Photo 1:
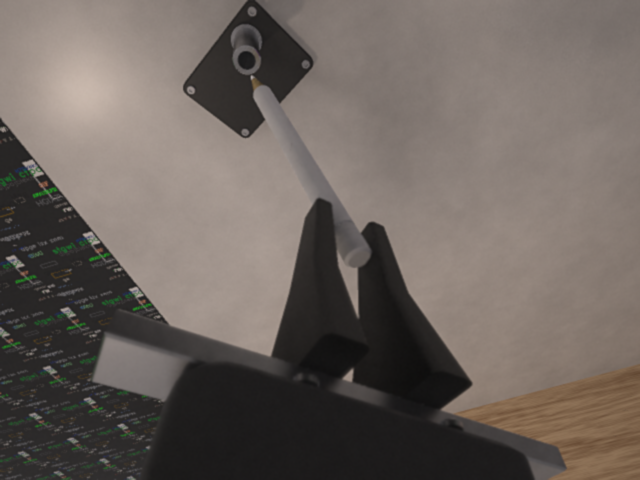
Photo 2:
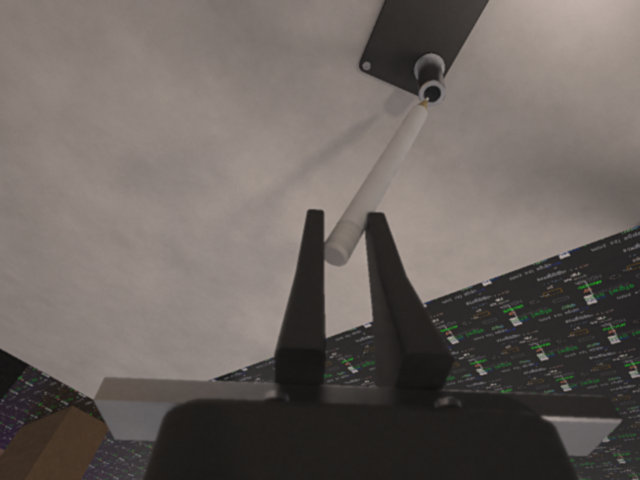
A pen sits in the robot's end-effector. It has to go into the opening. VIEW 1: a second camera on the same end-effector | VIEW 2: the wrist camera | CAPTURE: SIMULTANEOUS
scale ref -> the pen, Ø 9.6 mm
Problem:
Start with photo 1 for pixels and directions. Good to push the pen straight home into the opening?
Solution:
No. Swing the pen's rear end 13° to the left and 6° toward the viewer, pivoting on its leading end. Shift the pen 3 mm to the left and 4 mm toward the viewer. Then guide it straight in.
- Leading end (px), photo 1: (251, 76)
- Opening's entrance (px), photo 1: (246, 60)
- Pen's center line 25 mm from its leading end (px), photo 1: (263, 96)
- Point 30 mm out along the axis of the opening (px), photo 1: (246, 77)
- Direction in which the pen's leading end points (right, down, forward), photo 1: [-0.35, -0.68, 0.65]
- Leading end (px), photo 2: (427, 98)
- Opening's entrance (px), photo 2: (432, 94)
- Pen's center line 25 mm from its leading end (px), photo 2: (417, 115)
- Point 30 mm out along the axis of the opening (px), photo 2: (434, 115)
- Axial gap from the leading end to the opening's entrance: 14 mm
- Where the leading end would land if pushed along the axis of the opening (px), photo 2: (426, 88)
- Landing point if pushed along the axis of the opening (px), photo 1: (251, 68)

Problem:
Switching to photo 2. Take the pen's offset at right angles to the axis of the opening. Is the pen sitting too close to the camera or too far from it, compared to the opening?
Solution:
Too close

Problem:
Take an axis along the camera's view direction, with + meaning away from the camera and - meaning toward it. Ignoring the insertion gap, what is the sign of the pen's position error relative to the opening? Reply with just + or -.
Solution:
-
